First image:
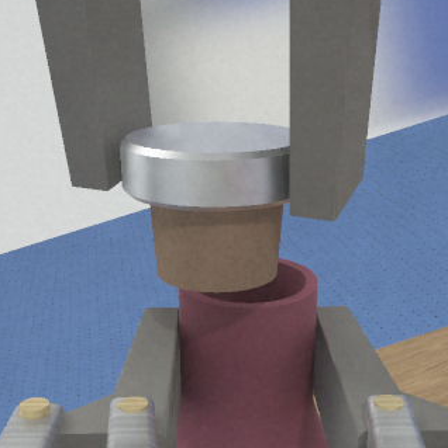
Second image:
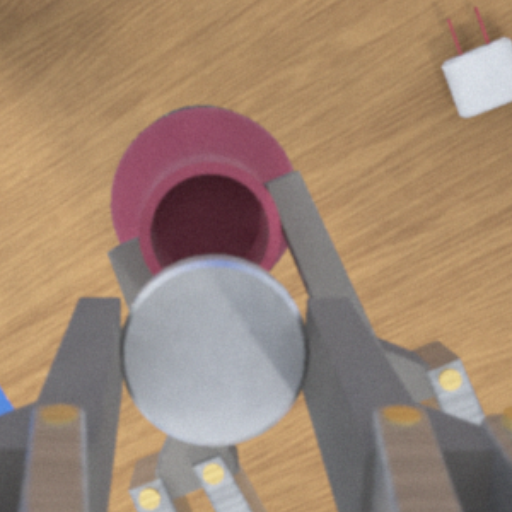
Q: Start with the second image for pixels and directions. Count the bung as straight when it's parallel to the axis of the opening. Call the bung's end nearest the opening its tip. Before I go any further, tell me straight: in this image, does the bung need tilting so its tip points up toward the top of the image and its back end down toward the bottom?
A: Yes
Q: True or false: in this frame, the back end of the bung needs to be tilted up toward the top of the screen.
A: False
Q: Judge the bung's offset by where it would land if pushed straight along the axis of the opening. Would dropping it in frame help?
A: No
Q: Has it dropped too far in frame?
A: Yes
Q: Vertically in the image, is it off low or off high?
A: Low
